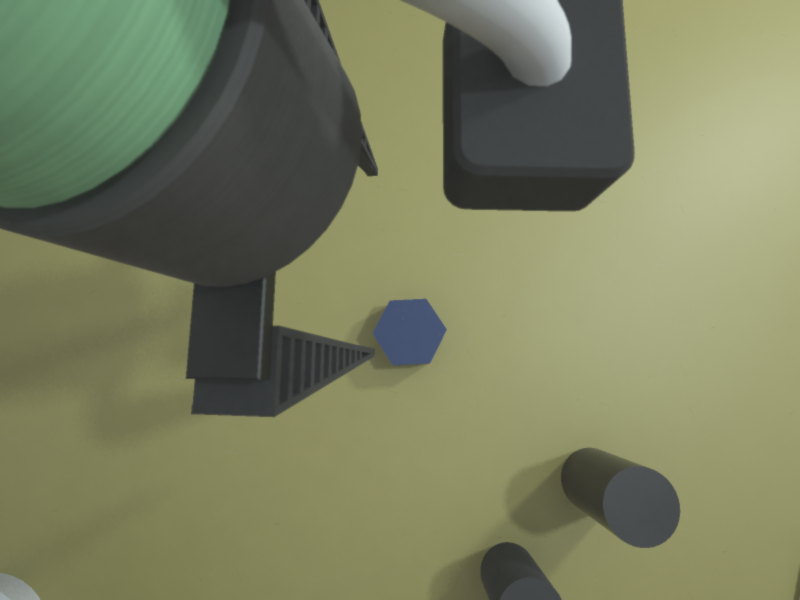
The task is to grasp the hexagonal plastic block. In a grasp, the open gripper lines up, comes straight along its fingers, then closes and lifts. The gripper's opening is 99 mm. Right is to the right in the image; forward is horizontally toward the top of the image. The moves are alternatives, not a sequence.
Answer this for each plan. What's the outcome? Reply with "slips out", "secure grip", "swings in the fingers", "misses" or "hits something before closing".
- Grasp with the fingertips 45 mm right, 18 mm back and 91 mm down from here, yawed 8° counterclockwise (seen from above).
slips out
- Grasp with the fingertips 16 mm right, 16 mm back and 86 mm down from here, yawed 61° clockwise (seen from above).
slips out
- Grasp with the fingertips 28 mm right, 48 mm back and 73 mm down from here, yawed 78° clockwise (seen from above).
misses
